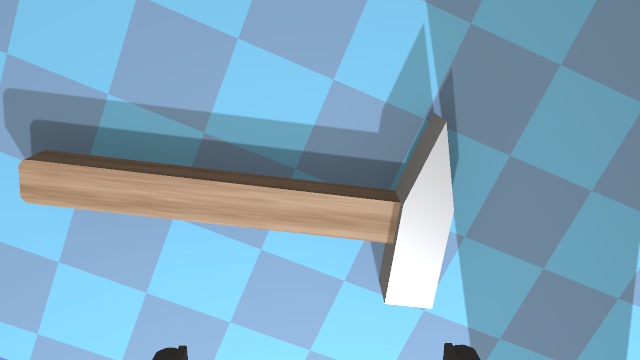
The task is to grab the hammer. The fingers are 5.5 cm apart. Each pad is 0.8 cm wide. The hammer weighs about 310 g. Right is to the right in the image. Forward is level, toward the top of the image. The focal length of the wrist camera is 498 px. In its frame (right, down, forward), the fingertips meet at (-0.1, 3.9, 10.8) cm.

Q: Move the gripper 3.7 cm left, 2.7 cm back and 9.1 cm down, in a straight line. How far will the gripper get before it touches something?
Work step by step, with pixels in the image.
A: Path of the gripper's tip: (315, 358) to (224, 269)
Height above the table: 13.6 cm to 4.4 cm
Nothing is in the way.
Answer: All the way

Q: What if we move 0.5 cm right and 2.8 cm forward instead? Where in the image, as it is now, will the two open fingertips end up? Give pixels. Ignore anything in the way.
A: (200, 242) and (476, 239)
